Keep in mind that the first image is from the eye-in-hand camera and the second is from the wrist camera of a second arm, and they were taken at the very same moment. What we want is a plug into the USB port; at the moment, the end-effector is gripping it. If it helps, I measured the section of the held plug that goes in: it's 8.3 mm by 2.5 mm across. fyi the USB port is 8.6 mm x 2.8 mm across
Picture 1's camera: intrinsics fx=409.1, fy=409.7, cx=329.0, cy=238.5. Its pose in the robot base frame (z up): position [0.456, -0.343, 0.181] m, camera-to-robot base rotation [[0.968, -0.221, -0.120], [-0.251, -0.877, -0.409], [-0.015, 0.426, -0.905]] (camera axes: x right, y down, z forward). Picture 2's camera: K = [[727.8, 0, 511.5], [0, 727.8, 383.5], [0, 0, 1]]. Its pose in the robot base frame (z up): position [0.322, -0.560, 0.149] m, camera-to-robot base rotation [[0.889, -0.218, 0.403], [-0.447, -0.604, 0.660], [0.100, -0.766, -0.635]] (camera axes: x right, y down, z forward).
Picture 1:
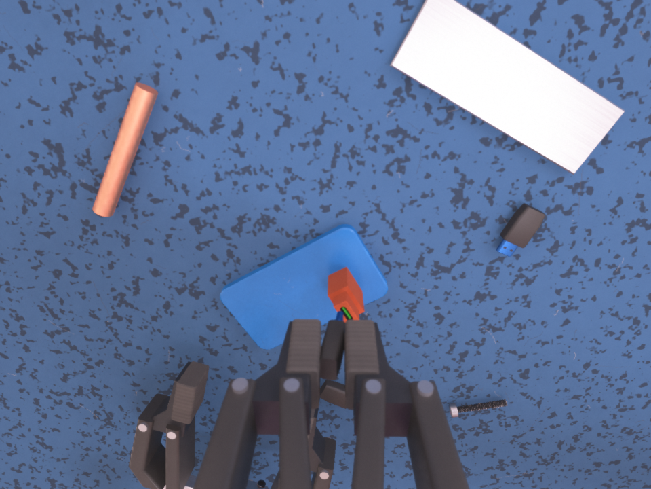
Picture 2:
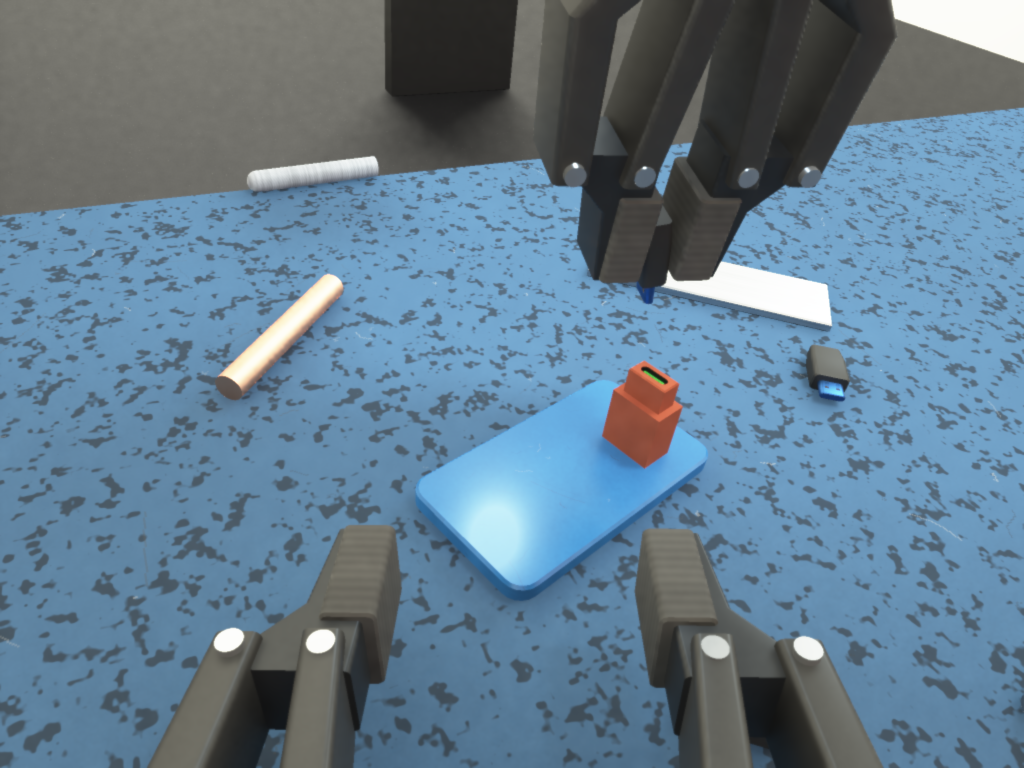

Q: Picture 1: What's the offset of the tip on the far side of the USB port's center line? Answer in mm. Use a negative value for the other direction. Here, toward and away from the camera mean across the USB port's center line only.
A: -11.1

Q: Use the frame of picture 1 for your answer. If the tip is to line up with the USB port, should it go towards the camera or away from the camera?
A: Away

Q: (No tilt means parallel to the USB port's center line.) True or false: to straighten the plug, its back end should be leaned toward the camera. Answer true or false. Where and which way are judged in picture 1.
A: true

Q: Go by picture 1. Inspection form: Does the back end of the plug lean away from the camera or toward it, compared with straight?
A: The back end leans 6° away from the camera.

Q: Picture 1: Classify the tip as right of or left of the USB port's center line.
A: Left

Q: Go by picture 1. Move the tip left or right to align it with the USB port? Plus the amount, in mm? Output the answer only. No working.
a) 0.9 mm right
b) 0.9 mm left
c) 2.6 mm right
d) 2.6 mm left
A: c

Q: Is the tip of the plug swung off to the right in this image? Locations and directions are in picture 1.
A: Yes.

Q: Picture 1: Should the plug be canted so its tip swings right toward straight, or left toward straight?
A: Left

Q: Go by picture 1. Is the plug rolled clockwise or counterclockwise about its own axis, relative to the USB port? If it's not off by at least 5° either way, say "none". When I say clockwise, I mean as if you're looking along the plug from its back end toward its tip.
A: Clockwise

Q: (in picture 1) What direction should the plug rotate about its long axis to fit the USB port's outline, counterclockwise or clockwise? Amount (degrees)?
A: 31° counterclockwise
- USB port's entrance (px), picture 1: (346, 314)
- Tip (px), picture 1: (340, 318)
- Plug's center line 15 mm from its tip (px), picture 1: (333, 347)
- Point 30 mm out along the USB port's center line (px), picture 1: (348, 361)
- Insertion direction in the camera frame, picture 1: [0.01, -0.43, 0.90]
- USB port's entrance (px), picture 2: (654, 375)
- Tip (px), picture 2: (644, 294)
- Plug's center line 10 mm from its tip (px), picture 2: (648, 264)
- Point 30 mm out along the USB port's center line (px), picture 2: (682, 278)
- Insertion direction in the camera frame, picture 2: [-0.10, 0.77, 0.63]
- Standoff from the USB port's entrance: 18.4 mm
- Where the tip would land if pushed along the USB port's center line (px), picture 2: (630, 350)
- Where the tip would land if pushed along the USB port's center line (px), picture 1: (340, 292)

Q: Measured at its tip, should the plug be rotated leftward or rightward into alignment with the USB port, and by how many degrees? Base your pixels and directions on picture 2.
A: Leftward, 6°

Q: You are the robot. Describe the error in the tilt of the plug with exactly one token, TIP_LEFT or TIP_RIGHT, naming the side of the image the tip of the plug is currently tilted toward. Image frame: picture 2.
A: TIP_RIGHT

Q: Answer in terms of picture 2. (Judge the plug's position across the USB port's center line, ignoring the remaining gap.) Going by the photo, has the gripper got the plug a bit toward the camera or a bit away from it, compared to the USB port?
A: A bit away from the camera, 8.2 mm.

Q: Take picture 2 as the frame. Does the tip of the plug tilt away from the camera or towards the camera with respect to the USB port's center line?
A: Away
